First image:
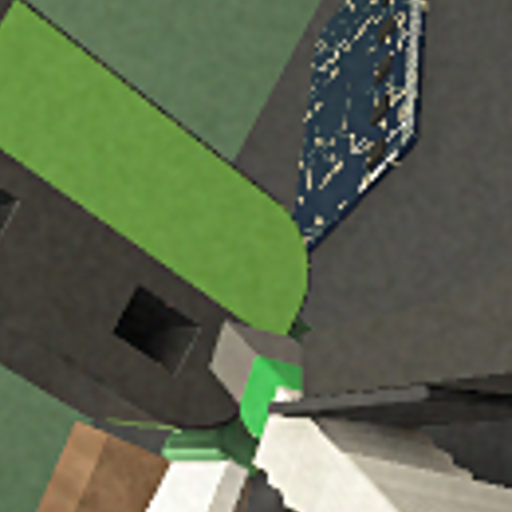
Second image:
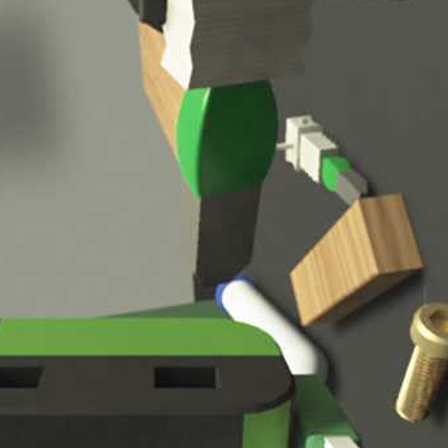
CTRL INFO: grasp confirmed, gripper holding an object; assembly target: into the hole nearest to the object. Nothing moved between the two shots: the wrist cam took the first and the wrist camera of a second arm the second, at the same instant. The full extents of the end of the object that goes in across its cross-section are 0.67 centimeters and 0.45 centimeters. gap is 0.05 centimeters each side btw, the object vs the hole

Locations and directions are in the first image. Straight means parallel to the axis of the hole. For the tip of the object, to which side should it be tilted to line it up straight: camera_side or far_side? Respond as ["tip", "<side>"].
["tip", "camera_side"]

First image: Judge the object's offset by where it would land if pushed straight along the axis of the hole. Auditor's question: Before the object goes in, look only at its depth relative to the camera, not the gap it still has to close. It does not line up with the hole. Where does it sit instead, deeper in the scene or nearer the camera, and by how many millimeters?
Deeper in the scene, 2.6 mm

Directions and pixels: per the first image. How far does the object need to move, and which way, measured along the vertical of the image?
1.3 mm toward the top

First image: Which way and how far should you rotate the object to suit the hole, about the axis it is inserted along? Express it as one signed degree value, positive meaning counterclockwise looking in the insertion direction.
-19°

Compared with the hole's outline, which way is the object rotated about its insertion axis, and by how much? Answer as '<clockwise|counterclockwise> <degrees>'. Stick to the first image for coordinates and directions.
counterclockwise 19

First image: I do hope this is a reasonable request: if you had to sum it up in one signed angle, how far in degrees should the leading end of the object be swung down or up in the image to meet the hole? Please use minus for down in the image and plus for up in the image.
-18°

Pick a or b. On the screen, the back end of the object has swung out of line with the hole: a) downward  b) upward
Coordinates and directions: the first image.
a
